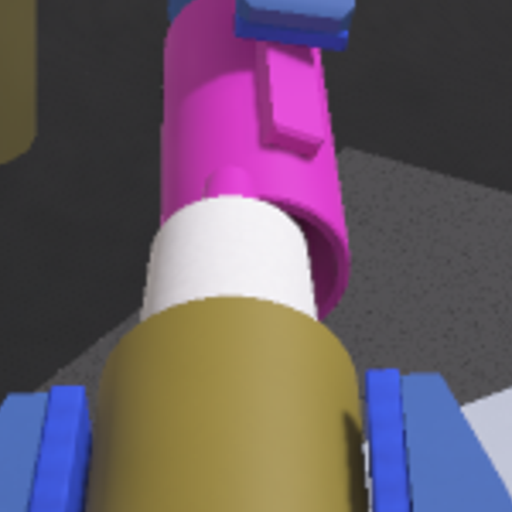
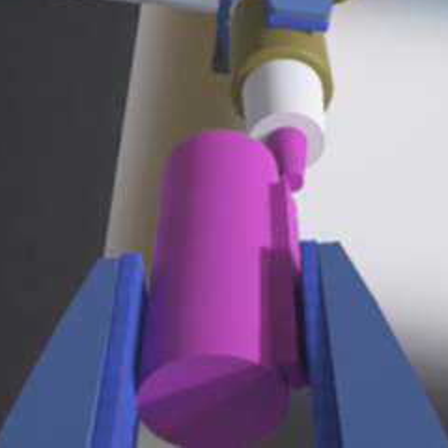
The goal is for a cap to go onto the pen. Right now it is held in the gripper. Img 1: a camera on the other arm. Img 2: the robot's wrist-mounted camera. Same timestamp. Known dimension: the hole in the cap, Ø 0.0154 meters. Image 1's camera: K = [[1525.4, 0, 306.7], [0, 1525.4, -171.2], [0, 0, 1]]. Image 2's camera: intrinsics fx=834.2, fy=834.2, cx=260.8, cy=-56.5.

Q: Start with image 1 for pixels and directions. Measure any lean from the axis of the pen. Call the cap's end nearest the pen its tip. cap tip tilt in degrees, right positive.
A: 1.8

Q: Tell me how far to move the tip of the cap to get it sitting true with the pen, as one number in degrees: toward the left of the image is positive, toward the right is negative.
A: 1.8°

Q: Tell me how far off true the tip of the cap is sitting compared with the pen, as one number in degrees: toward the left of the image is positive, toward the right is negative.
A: -1.8°

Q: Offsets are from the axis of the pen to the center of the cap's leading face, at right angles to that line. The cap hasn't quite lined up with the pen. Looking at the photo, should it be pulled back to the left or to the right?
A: It should be pulled back to the left.

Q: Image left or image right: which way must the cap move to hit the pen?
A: Image left

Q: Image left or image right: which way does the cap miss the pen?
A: Image right

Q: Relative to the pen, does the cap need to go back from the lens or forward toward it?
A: Forward toward the lens, 11.3 mm.

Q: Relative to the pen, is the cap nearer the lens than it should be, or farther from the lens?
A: Farther
